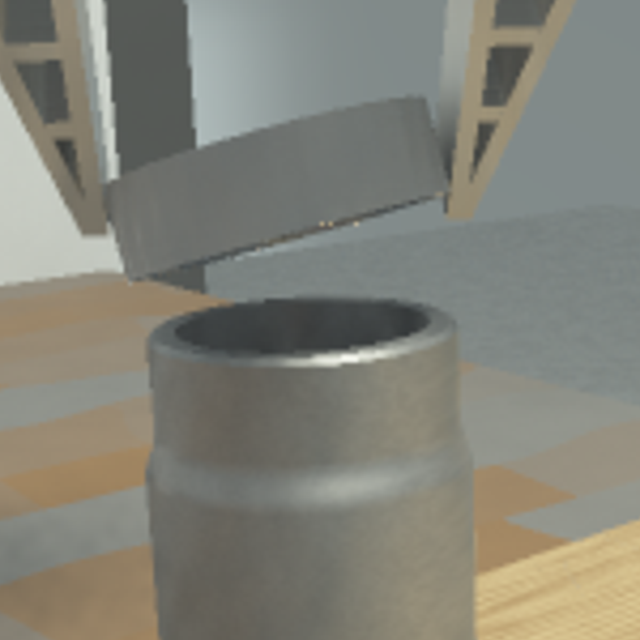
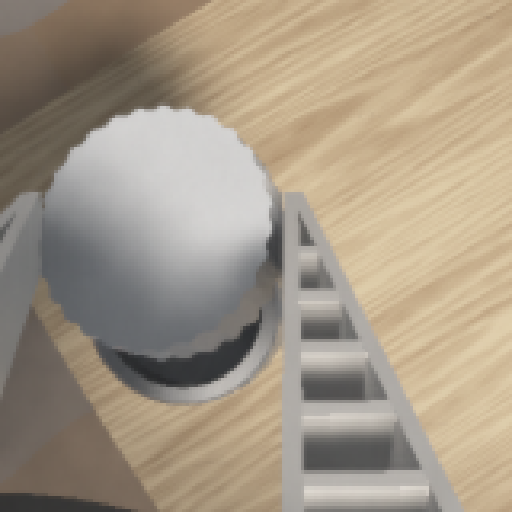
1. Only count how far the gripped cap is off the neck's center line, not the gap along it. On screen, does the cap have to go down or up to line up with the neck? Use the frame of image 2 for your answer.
Down
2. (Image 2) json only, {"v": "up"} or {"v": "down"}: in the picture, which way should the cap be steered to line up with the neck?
{"v": "down"}
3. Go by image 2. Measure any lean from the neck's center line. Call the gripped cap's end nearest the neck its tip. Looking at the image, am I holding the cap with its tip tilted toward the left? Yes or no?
No
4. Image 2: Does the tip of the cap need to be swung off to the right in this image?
No.
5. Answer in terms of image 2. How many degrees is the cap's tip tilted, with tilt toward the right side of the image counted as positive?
12°
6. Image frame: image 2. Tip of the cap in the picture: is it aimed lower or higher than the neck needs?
lower
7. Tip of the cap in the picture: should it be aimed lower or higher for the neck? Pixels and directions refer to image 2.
higher
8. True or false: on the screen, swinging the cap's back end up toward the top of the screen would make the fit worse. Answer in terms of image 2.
True
